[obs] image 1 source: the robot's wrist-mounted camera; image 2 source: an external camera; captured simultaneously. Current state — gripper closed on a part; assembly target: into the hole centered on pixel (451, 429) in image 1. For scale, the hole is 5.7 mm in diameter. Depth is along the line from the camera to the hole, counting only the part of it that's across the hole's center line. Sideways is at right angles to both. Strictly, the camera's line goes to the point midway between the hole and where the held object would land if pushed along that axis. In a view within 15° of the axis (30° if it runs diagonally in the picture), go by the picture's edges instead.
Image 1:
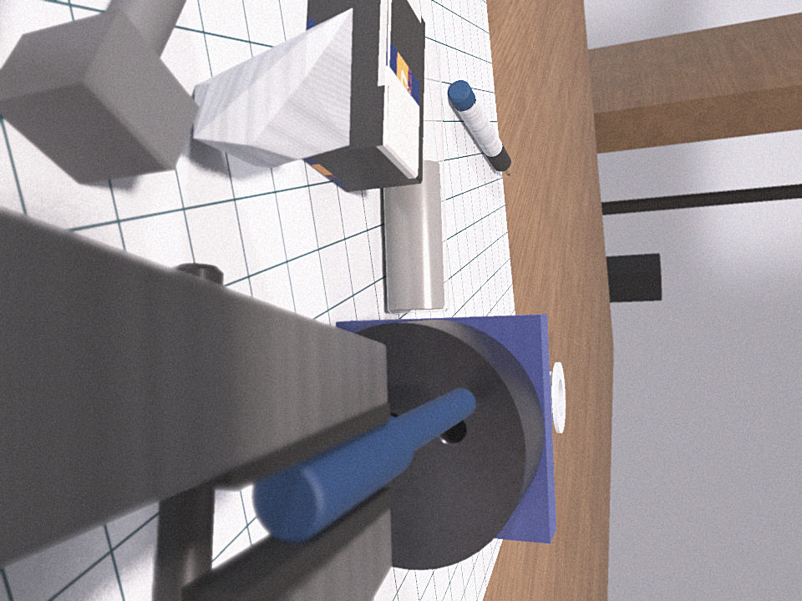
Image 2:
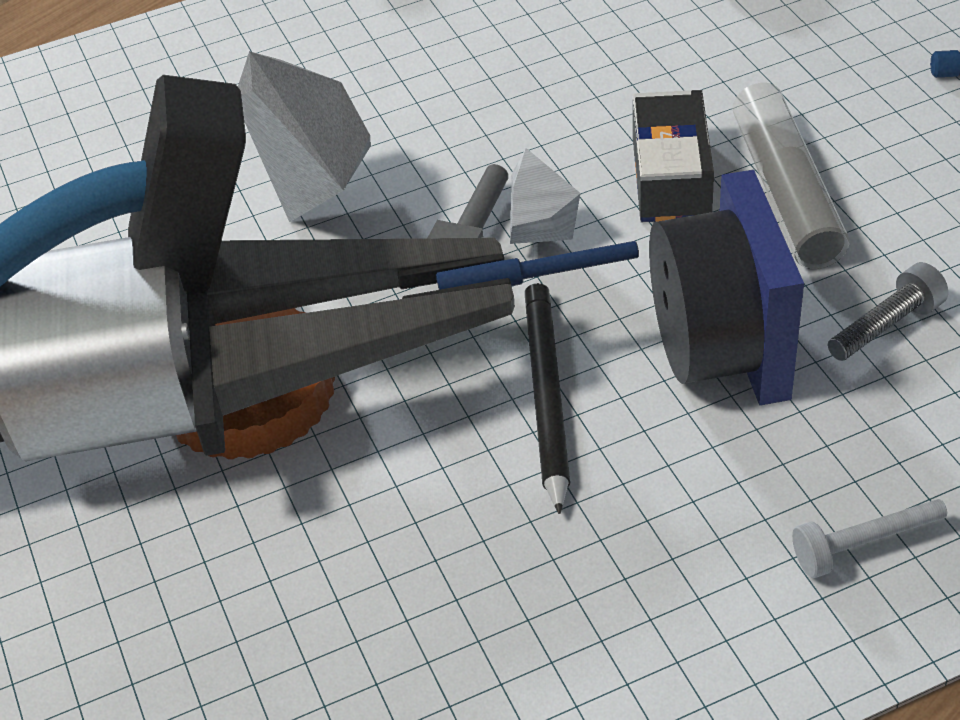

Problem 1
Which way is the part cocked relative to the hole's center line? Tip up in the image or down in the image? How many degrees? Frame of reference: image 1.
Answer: 0 degrees
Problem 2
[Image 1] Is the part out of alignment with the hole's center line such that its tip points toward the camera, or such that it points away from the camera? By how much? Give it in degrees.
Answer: 1 degree toward
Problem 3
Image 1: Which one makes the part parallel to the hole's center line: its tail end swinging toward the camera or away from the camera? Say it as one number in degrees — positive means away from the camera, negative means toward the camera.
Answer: -1
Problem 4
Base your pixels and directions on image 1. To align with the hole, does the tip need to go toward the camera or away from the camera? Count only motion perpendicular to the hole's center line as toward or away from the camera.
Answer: Away
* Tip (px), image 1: [462, 402]
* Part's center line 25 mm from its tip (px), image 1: [414, 429]
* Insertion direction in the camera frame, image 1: [0.36, 0.00, 0.93]
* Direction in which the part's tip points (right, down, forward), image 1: [0.37, -0.01, 0.93]
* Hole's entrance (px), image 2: [666, 270]
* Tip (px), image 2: [637, 249]
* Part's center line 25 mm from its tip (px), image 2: [555, 264]
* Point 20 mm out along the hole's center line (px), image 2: [600, 281]
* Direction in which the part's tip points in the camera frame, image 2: [0.98, -0.19, 0.06]
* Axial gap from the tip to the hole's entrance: 7 mm
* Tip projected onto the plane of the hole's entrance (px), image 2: [661, 245]
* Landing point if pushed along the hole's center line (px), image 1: [472, 396]
